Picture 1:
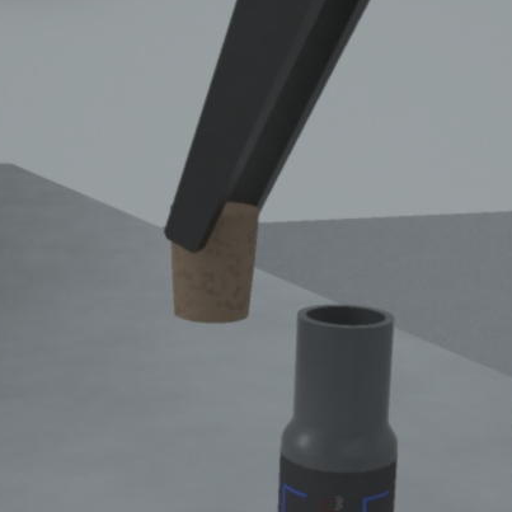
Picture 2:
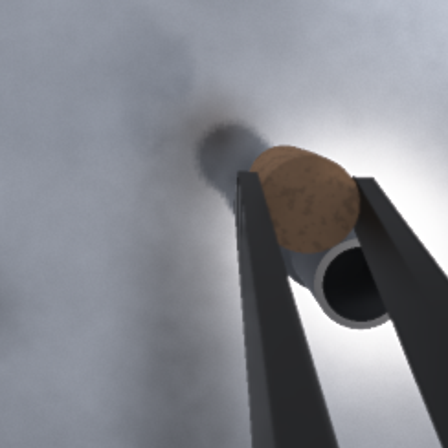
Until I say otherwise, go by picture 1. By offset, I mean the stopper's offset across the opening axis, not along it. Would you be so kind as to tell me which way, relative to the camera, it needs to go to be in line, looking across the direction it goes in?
Away from the camera

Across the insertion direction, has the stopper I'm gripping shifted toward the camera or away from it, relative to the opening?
It has shifted toward the camera.

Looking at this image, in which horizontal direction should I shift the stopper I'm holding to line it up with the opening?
To the right.

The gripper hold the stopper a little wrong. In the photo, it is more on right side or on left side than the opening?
Left side
